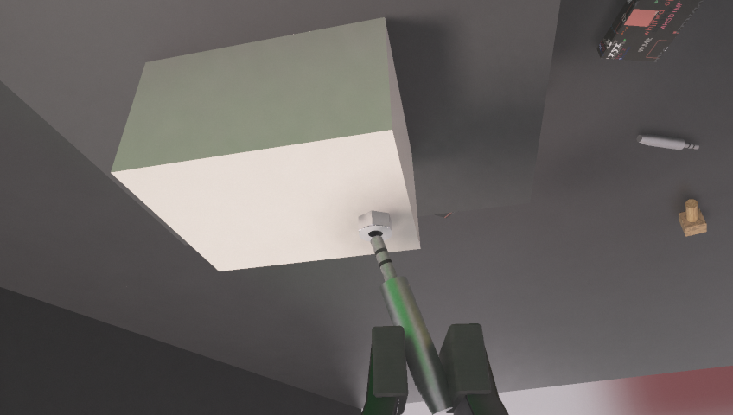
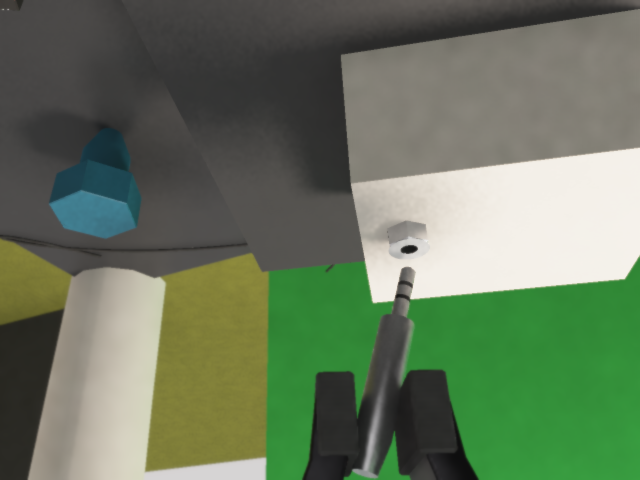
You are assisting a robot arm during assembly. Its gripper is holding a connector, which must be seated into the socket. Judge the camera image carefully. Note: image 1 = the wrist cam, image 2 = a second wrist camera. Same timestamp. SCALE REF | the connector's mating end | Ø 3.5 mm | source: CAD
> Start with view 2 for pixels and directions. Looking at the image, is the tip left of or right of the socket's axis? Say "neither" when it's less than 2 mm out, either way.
neither

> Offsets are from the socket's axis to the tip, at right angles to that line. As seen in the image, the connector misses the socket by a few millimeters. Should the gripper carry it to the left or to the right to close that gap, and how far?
To the right, 1 mm

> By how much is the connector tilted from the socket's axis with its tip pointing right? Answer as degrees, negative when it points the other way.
16

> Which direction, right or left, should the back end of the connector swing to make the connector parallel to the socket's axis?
right

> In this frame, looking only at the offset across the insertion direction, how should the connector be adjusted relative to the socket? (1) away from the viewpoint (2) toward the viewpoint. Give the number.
2

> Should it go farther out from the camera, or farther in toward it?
Farther in toward the camera, 4 mm.

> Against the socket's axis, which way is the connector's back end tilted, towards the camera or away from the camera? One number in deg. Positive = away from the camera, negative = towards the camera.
-5

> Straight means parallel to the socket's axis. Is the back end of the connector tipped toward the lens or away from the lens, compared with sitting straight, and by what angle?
Toward the lens, 5°
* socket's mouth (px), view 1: (375, 233)
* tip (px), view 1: (375, 238)
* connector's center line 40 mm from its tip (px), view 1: (431, 382)
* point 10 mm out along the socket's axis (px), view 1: (376, 266)
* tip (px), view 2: (408, 269)
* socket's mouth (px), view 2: (409, 249)
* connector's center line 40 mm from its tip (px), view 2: (372, 439)
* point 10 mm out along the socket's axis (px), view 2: (414, 288)
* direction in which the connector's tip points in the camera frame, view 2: [0.27, -0.80, 0.54]
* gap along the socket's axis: 3 mm
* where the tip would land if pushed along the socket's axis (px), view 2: (407, 257)
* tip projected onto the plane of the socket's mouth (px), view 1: (375, 227)
